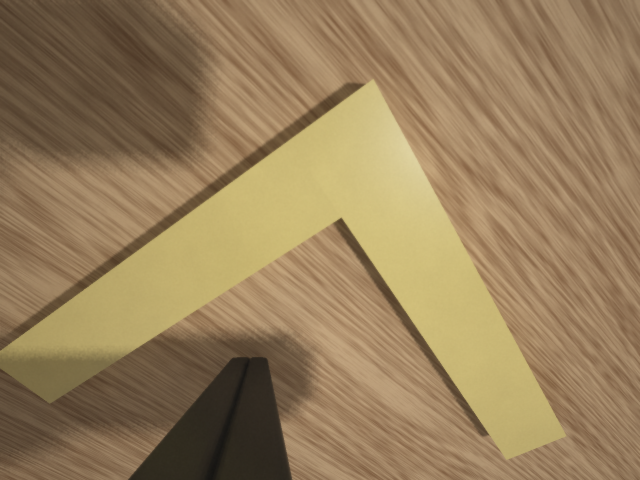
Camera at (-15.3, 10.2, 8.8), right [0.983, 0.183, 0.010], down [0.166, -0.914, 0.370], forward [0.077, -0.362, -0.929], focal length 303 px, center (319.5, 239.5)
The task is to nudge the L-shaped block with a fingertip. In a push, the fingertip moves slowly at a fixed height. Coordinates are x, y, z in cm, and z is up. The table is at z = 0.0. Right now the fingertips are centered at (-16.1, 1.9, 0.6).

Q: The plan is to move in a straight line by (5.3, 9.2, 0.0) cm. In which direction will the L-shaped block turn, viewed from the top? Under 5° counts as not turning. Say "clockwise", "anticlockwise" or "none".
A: none
